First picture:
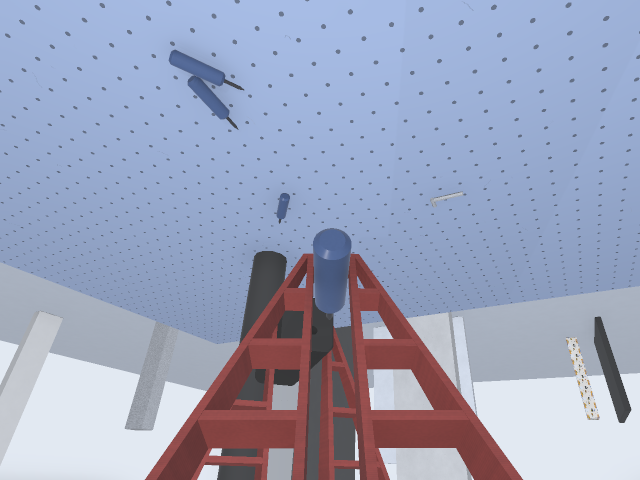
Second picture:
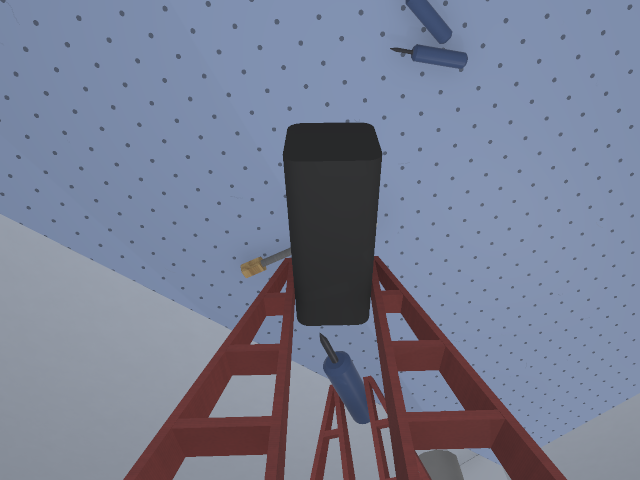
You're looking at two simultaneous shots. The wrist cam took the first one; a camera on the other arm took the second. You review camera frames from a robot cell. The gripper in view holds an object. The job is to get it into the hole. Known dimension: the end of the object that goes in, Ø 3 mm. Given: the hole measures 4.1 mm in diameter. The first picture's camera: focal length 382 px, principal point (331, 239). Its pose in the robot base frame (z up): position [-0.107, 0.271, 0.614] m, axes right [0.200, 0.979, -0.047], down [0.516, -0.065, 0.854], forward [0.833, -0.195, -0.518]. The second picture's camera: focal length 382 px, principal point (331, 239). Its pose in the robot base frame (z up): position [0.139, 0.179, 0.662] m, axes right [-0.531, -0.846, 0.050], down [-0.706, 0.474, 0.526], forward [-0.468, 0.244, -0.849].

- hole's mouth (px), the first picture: (313, 330)
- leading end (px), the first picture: (329, 319)
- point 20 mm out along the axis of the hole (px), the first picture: (327, 312)
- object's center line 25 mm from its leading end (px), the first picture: (330, 293)
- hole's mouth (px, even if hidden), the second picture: (326, 306)
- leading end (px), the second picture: (319, 333)
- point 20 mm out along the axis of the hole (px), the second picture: (327, 342)
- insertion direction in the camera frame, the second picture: [0.00, -0.80, -0.60]
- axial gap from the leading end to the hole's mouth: 14 mm
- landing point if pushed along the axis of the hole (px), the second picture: (318, 307)
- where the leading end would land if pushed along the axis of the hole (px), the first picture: (318, 331)
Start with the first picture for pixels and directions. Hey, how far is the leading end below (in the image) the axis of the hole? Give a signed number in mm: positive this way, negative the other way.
0
